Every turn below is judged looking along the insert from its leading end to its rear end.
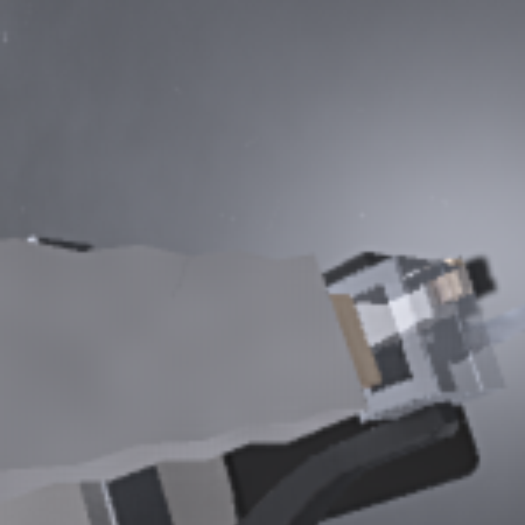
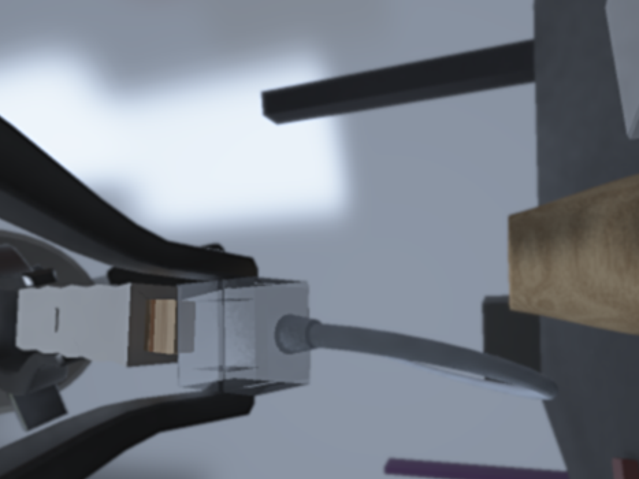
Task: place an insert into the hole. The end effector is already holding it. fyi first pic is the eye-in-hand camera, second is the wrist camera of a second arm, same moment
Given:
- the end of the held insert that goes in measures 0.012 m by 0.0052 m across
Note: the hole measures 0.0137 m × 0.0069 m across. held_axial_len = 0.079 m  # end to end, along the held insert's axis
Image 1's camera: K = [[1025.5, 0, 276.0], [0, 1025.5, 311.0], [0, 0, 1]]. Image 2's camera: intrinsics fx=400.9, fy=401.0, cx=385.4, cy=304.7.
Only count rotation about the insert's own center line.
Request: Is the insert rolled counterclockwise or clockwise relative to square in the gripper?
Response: Clockwise
